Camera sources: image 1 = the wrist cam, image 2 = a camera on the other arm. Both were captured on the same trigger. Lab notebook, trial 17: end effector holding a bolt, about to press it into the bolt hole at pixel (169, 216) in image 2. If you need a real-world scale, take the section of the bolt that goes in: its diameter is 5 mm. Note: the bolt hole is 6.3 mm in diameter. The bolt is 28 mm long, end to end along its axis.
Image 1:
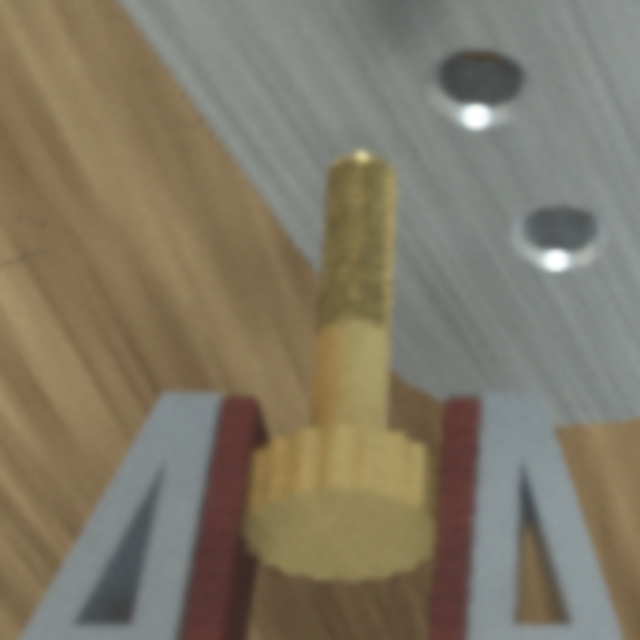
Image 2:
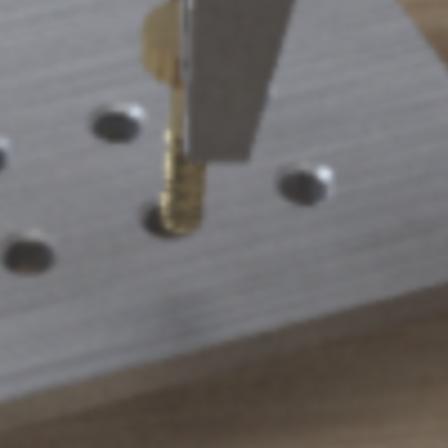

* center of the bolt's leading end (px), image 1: (362, 174)
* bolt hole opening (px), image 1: (479, 88)
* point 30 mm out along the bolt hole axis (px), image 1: (455, 440)
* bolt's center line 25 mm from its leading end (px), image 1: (345, 485)
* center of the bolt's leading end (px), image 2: (182, 219)
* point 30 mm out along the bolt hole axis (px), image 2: (179, 32)
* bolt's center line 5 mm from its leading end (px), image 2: (185, 187)
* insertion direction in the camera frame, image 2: [0.01, 0.64, 0.77]
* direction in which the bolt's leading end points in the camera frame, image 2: [-0.01, 0.67, 0.74]
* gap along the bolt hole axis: 7.7 mm
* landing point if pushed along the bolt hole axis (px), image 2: (180, 263)
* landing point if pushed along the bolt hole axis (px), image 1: (371, 95)
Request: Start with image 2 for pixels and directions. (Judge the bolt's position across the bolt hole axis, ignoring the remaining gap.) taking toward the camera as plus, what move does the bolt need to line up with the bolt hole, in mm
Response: -7.8 mm
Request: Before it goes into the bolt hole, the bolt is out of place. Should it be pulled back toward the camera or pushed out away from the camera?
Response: Pushed out
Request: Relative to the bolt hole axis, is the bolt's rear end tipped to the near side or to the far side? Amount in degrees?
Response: far side, 3.0°
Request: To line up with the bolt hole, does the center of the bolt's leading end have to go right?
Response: no
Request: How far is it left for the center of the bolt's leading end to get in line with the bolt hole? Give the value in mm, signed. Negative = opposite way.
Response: 1.7
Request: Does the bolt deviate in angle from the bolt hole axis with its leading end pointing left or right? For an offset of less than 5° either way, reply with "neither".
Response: neither
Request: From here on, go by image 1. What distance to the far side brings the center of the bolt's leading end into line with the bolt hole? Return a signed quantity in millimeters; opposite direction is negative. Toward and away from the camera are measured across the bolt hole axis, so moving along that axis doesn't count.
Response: -1.9
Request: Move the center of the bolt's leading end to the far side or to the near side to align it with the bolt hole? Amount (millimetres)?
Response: near side, 1.9 mm
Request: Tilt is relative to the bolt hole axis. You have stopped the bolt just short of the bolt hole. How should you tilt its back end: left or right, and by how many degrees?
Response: Left, 3.0°
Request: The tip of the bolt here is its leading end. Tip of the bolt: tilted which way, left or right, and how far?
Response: 3.0° to the left
